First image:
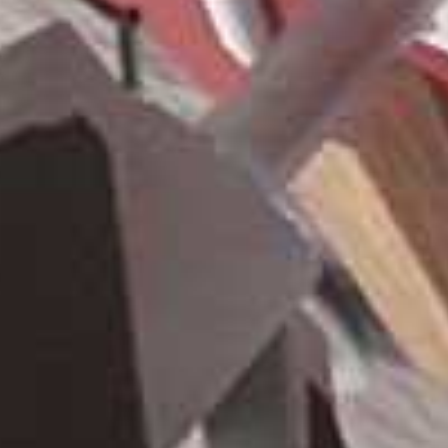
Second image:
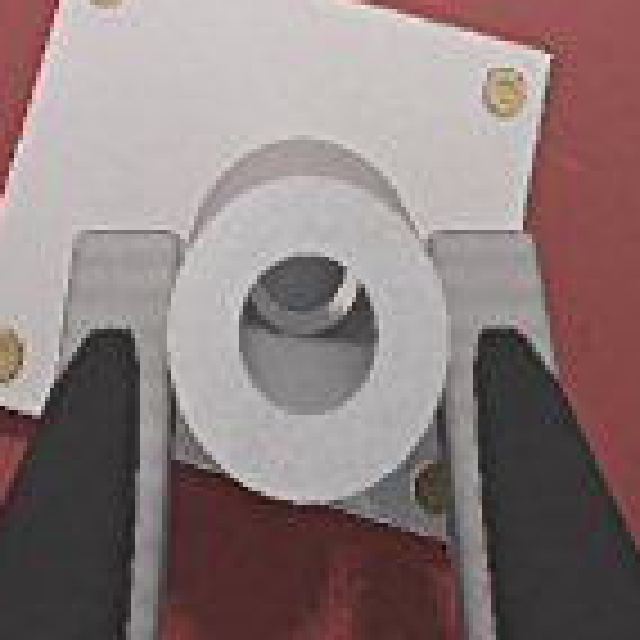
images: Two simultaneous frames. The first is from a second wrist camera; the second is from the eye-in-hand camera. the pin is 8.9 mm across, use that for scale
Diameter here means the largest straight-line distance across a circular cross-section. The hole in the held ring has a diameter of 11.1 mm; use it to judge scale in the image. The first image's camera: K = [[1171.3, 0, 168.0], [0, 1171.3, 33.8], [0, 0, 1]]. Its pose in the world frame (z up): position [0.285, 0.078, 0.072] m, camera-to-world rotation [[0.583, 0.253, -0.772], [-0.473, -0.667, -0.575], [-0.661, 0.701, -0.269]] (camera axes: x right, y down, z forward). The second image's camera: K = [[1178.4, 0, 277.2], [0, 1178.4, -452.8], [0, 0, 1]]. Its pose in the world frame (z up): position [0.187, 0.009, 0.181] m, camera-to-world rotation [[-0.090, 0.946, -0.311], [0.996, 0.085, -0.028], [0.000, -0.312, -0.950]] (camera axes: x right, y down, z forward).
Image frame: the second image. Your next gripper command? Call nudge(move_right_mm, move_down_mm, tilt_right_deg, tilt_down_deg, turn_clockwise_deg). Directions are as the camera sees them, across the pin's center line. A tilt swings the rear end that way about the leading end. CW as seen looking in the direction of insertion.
nudge(-0.1, 0.1, 0, 0, 0)
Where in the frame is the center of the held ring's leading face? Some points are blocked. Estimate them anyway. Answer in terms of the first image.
(215, 183)
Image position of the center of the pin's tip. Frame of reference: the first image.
(238, 159)
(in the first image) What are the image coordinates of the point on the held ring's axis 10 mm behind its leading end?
(132, 276)
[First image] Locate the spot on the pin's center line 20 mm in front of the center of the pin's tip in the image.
(71, 347)
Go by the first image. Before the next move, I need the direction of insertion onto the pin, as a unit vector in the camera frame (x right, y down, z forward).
[0.66, -0.70, 0.27]
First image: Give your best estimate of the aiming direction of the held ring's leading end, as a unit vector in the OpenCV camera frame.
[0.66, -0.70, 0.27]
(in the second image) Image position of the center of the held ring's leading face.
(302, 266)
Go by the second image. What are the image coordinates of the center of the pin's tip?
(301, 260)
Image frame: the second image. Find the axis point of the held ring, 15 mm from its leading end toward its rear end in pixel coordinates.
(306, 313)
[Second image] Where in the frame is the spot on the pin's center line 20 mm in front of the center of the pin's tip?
(306, 324)
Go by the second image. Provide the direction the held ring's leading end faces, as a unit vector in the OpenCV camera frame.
[0.00, 0.32, 0.95]
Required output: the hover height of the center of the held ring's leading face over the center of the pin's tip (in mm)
2.8
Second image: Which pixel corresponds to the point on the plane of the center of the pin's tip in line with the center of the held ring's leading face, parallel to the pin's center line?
(302, 259)
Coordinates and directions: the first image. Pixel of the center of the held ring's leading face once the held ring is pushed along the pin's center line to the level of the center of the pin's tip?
(237, 158)
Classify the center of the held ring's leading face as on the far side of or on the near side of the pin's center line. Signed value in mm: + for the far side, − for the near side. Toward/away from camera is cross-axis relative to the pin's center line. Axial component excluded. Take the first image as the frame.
0.0
